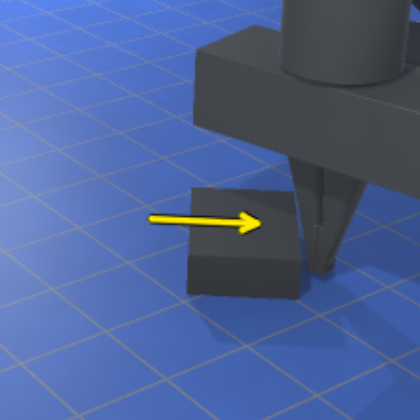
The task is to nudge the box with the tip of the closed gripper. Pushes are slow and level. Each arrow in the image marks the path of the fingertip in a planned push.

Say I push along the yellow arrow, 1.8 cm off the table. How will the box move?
It slides, and turns clockwise by about 35° (seen from above).
